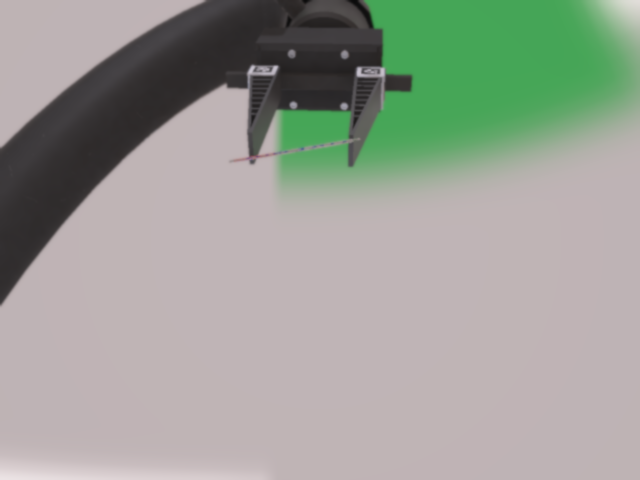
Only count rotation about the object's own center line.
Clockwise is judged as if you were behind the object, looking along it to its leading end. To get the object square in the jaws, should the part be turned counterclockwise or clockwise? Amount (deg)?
Counterclockwise, 11 deg
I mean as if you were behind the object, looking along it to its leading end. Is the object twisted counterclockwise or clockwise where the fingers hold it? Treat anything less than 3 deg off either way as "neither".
Clockwise
